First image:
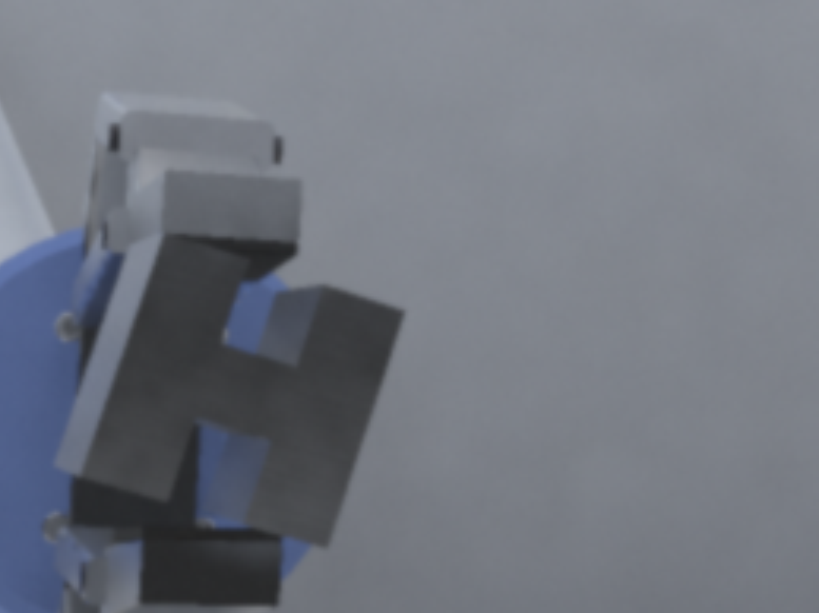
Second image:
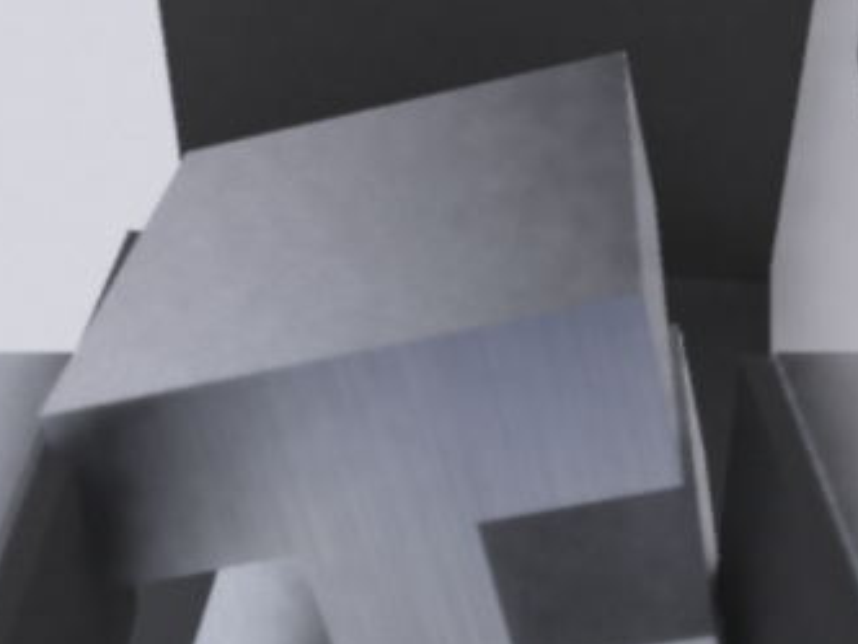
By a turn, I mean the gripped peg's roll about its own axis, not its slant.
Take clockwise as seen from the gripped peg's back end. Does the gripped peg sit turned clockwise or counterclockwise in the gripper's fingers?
Counterclockwise
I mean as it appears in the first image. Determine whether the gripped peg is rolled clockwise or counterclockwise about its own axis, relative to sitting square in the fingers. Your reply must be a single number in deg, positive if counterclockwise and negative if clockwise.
-14.6
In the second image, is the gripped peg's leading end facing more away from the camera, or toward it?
Away
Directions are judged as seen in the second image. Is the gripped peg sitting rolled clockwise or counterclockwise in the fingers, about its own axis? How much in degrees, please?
14.6° counterclockwise
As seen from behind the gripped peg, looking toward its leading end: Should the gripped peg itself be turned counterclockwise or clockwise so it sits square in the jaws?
Clockwise
